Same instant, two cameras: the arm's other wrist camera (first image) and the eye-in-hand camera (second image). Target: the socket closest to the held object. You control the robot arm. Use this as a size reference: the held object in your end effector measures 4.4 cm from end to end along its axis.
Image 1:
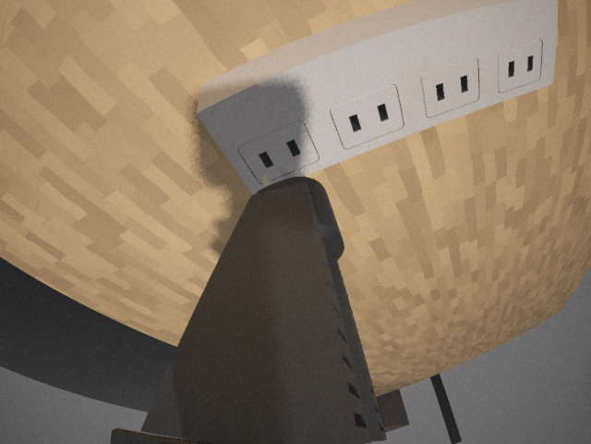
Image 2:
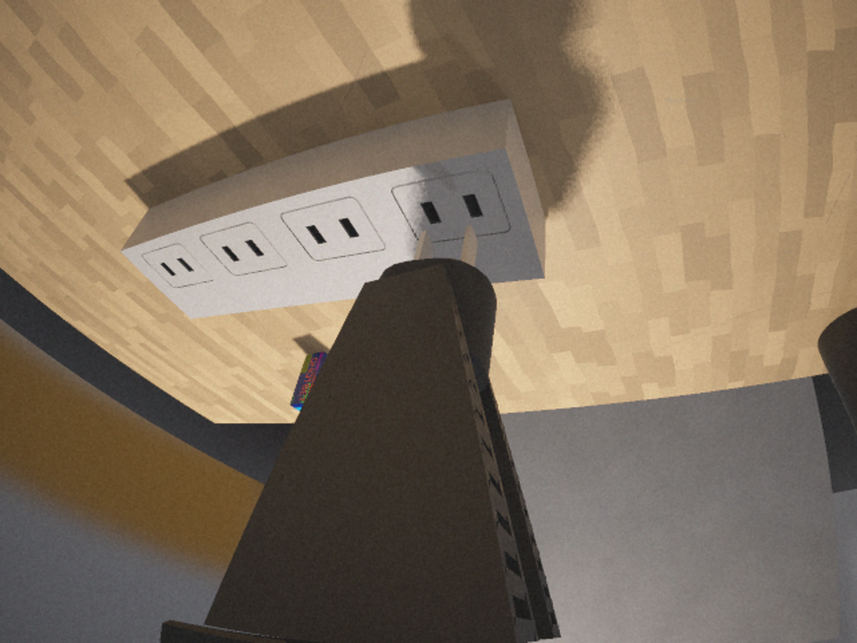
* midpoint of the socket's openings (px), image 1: [279, 154]
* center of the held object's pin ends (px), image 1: [281, 170]
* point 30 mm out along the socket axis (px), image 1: [291, 203]
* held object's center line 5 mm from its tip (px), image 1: [283, 178]
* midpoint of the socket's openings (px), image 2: [451, 209]
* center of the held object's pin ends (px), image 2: [449, 235]
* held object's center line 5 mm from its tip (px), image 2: [446, 248]
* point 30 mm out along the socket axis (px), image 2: [434, 291]
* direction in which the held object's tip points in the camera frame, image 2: [0.17, -0.81, 0.56]
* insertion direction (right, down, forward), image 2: [0.17, -0.81, 0.56]
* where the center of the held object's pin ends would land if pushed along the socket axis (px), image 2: [455, 209]
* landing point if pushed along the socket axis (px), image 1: [277, 154]
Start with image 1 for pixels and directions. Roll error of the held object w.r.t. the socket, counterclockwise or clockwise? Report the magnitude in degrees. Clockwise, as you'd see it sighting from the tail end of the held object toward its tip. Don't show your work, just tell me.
clockwise, 2°
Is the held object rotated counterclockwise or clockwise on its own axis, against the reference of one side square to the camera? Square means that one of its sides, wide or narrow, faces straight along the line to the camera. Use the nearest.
counterclockwise
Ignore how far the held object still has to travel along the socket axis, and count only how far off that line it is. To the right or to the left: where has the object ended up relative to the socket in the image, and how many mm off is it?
To the left, 1.0 mm
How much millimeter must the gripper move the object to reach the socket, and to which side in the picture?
1.0 mm to the right
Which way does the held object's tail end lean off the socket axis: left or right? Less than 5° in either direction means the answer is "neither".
neither
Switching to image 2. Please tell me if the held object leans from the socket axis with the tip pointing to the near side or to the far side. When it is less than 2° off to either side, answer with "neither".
neither
